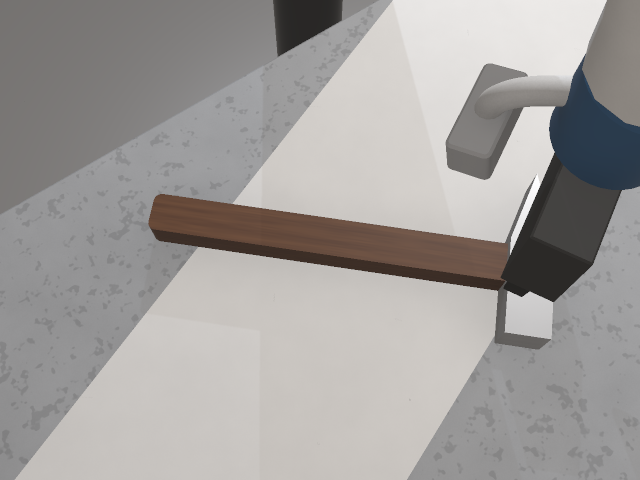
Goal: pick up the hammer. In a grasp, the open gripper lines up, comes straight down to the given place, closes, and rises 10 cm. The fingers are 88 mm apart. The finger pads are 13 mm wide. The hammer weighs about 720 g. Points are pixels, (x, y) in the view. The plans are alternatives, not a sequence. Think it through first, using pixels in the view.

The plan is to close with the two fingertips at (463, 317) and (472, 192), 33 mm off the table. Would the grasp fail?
Way in: clear.
Between the pads: nothing. They close 11 mm short of it.
Answer: Yes

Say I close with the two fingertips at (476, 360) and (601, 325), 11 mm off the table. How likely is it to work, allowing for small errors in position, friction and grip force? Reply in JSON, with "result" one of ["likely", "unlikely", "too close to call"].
Way in: clear.
The fingers overlap it by 19 mm from their tips.
They meet a corner or a slope.
That's too steep for friction to hold.
Answer: {"result": "unlikely"}

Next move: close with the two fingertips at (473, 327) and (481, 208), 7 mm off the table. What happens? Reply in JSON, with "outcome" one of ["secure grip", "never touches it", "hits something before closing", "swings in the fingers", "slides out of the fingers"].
Way in: clear.
The fingers overlap it by 16 mm from their tips.
Width at the pads: 26 mm
Once gripped, the pads press on it head-on.
Weight: about 720 g
Center of mass: (501, 270), 15 mm horizontally from the middle of where it's gripped
The pads can hold that.
Answer: {"outcome": "secure grip"}
